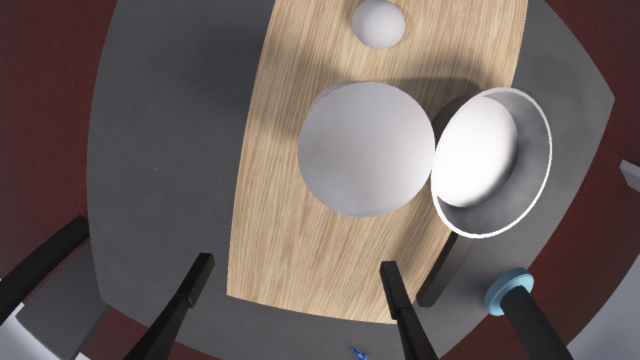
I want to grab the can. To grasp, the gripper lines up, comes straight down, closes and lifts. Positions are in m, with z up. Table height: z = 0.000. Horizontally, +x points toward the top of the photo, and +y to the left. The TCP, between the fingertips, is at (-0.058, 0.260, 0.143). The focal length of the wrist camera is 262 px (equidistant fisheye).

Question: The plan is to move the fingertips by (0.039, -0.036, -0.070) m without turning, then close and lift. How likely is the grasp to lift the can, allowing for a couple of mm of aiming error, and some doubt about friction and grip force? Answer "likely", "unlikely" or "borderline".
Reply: likely

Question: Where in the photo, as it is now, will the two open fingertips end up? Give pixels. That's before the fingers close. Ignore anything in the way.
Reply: (295, 144) and (415, 149)

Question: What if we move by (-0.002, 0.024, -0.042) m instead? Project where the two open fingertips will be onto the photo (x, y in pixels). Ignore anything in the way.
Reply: (204, 219) and (328, 225)

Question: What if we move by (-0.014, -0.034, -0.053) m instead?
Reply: (293, 229) and (411, 230)

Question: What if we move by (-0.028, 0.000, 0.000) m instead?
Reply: (225, 297) and (373, 304)
